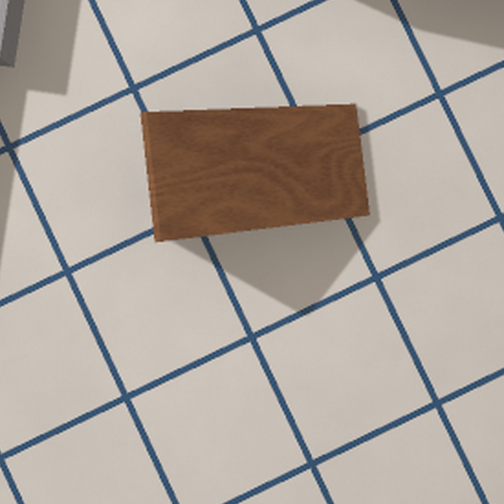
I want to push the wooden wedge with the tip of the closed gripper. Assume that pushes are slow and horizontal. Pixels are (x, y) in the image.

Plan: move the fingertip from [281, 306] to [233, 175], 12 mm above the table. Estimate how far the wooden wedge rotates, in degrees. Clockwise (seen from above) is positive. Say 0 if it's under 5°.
0
